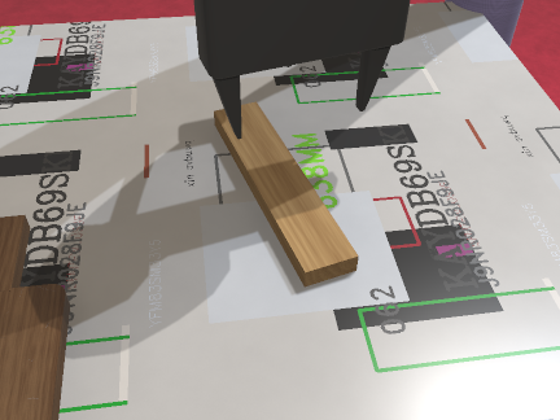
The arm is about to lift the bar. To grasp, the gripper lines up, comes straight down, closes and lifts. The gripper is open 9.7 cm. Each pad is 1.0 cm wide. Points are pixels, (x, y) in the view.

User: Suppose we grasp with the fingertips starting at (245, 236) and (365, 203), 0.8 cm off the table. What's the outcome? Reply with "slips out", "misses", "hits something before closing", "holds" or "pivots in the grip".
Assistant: holds
